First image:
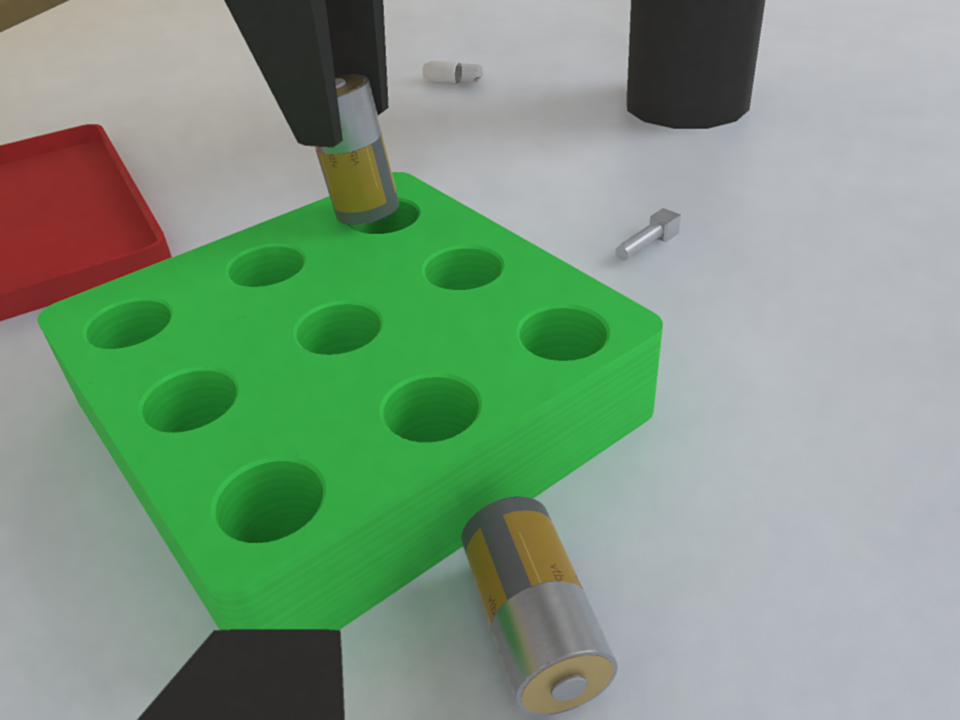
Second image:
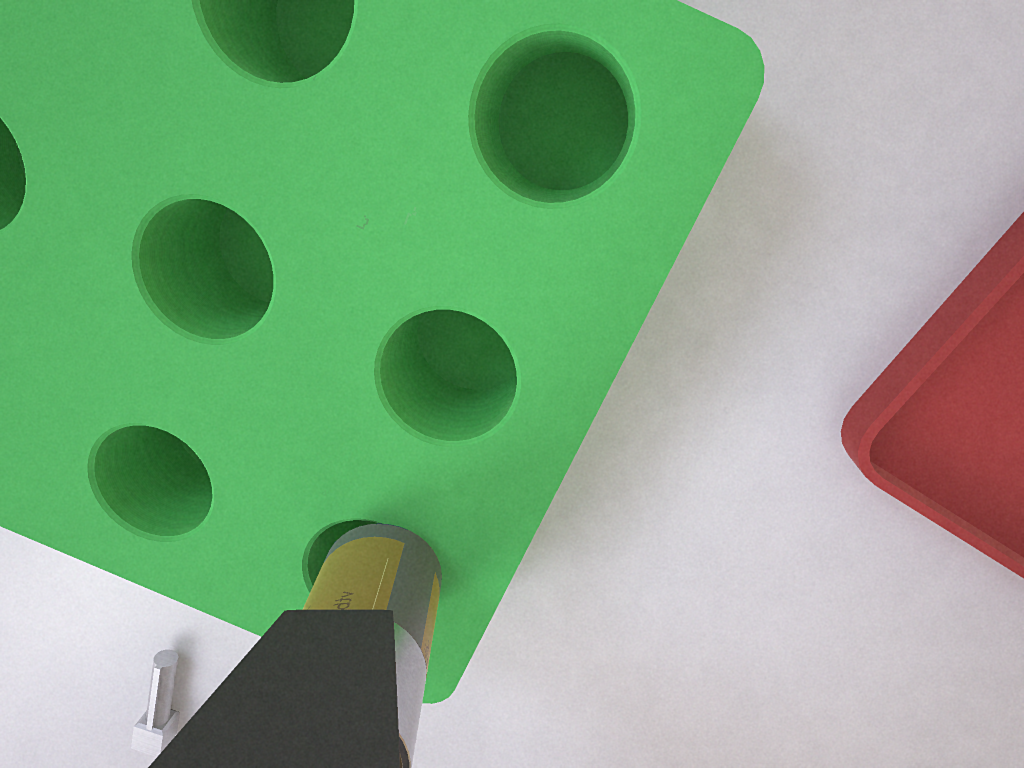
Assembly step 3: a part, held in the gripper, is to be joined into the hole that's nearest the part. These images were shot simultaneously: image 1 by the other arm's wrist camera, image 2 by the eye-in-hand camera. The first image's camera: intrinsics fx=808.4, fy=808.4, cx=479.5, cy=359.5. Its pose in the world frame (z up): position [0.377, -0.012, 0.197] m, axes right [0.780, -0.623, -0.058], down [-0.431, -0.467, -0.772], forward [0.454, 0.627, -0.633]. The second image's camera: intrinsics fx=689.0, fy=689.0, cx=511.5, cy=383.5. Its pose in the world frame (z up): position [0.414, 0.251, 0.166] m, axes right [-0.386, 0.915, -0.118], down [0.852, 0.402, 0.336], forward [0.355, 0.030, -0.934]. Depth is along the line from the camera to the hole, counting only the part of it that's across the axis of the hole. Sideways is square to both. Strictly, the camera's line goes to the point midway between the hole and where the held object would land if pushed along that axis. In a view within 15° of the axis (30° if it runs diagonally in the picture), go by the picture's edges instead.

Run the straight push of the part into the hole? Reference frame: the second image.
No. Swing the part's tail end 6° to the left and 4° further from the camera, pivoting on its tip. Shift the part 3.4 mm to the left and 4.9 mm further from the camera. Then guide it straight in.
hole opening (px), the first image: [383, 214]
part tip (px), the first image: [367, 209]
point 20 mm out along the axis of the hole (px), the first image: [376, 169]
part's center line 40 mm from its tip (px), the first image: [340, 112]
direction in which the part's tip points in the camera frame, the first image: [0.17, 0.79, 0.59]
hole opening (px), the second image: [365, 576]
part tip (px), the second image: [383, 574]
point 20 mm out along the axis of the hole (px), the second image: [333, 635]
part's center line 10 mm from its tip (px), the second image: [374, 602]
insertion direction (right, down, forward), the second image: [0.12, -0.34, 0.93]
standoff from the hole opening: 2.7 mm
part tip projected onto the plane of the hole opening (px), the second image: [386, 567]
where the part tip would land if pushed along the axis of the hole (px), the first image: [368, 215]
